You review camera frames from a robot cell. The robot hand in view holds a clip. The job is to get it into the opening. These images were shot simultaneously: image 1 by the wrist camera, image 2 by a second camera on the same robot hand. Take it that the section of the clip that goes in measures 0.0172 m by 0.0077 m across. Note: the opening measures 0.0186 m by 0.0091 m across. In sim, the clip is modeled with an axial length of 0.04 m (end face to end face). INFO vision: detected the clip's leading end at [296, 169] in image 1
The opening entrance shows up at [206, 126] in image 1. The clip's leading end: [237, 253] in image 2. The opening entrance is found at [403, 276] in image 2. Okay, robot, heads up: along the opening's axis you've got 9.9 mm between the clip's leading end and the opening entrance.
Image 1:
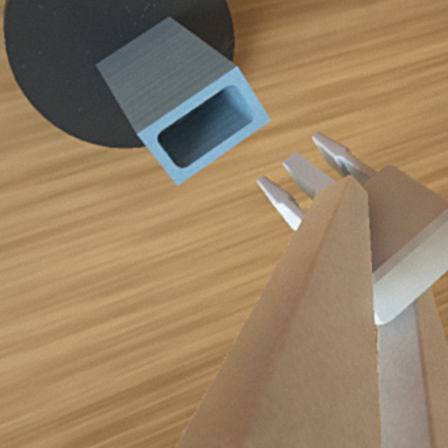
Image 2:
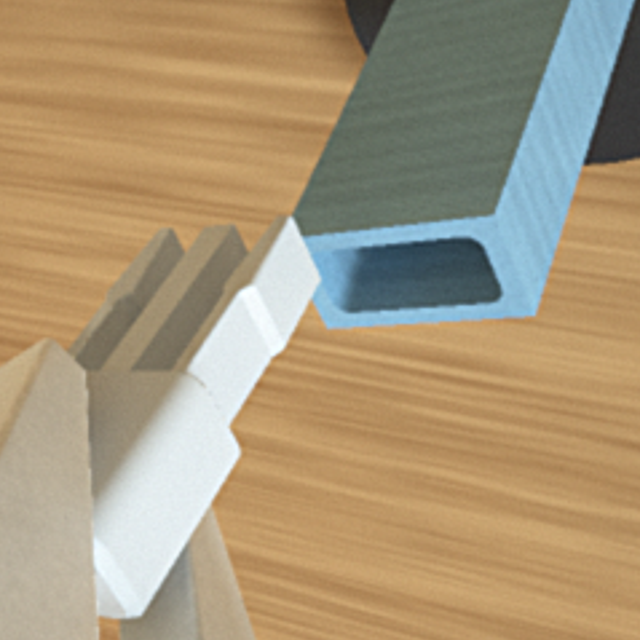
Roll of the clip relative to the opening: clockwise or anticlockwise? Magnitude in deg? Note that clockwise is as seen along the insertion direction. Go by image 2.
anticlockwise, 1 degree
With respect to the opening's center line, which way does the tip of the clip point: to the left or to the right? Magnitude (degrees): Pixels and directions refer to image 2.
right, 6 degrees
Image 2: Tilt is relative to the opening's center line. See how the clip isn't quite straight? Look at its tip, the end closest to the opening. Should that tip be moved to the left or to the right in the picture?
Left
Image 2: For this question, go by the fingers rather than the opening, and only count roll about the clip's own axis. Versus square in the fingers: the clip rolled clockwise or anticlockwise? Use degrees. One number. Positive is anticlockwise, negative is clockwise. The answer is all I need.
-7
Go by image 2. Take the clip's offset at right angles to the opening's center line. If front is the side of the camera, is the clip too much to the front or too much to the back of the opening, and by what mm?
Too much to the front, 4.9 mm.
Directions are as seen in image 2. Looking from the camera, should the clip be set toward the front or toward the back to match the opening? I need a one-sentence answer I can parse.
It should be set toward the back.
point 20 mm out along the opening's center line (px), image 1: [238, 161]
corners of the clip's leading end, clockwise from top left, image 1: [256, 180], [318, 131], [334, 158], [275, 206]
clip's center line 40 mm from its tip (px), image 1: [419, 267]
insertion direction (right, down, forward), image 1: [-0.45, -0.39, 0.80]
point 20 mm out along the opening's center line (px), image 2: [344, 425]
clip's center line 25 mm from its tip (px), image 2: [111, 435]
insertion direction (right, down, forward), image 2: [0.41, -0.74, 0.53]
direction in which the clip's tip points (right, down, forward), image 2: [0.50, -0.68, 0.53]
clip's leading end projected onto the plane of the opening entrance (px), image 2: [271, 185]
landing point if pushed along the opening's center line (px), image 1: [278, 152]
